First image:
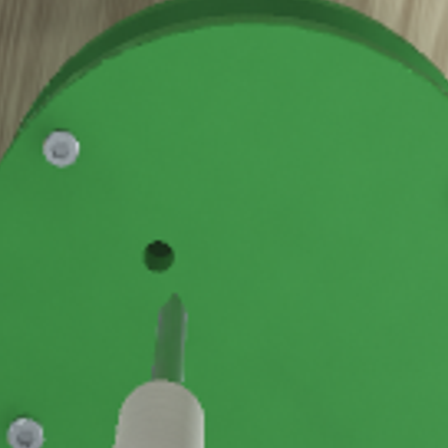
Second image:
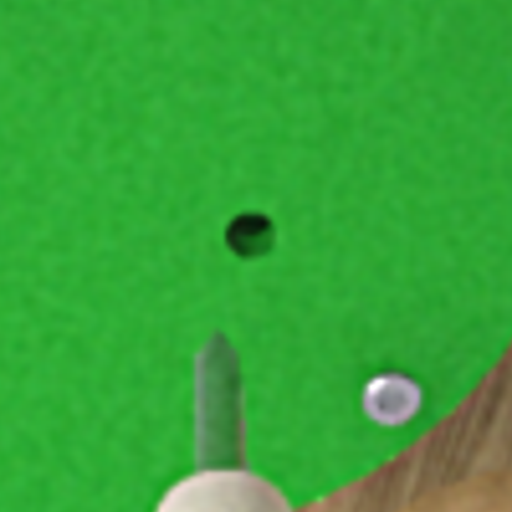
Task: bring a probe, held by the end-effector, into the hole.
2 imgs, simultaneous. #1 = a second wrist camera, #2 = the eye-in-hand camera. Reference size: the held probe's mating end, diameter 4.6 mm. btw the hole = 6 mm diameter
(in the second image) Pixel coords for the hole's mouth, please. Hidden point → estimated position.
[250, 235]

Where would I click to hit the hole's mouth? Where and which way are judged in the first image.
[158, 256]

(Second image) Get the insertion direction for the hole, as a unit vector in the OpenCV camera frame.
[0.02, -0.56, 0.83]

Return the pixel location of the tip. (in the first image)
[175, 294]

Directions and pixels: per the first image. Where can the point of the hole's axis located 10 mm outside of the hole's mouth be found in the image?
[155, 281]

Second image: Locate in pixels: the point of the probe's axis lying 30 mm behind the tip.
[222, 484]

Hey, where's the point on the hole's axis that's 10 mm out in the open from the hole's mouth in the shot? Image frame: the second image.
[253, 272]

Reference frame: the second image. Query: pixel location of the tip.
[217, 331]

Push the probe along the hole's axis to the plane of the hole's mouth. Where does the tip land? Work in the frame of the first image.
[180, 244]

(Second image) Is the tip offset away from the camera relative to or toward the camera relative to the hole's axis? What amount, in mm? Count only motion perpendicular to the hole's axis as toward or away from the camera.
away, 2.0 mm

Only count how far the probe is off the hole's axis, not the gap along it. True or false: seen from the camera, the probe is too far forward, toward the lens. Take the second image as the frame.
False

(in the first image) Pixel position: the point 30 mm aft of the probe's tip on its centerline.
[164, 394]

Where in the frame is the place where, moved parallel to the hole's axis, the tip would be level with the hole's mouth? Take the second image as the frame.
[214, 253]

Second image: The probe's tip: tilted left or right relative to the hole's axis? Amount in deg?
0°

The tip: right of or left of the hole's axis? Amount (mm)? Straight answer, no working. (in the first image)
right, 3.8 mm

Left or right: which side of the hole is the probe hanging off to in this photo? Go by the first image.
right

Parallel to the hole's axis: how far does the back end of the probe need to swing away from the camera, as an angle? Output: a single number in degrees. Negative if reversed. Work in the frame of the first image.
0
